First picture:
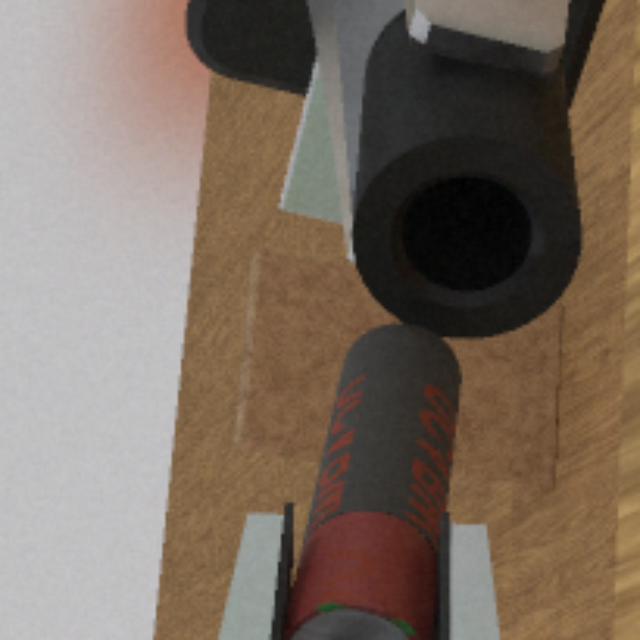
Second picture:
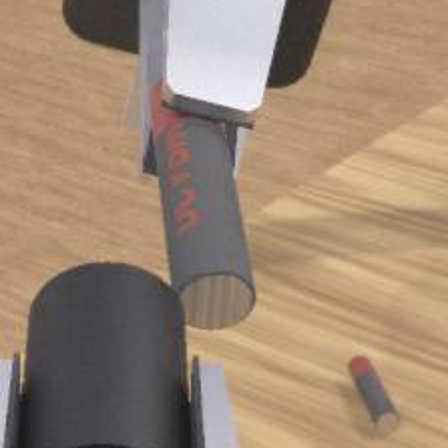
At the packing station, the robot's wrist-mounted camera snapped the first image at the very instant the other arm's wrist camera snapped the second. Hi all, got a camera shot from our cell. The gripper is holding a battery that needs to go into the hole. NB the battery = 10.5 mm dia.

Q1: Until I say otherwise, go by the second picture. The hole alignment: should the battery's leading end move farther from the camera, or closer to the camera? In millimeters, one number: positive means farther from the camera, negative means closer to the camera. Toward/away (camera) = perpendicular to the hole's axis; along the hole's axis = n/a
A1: +1
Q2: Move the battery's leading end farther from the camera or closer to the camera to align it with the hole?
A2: farther
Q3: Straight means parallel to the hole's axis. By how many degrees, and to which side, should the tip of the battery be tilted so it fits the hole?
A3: 3° to the left
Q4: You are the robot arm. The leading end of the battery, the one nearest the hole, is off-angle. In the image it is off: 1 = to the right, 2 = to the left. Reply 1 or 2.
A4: 1
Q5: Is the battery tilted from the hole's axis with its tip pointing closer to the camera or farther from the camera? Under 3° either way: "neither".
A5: farther
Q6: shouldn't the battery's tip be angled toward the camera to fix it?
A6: yes
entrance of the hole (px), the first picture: [466, 240]
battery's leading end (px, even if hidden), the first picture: [402, 374]
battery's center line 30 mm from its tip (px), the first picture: [370, 558]
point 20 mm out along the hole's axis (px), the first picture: [469, 364]
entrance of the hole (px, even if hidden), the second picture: [106, 323]
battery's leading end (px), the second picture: [215, 303]
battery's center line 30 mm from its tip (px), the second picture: [192, 154]
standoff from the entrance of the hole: 2 mm
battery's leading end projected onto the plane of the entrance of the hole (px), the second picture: [215, 311]
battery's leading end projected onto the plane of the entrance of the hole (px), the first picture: [402, 365]
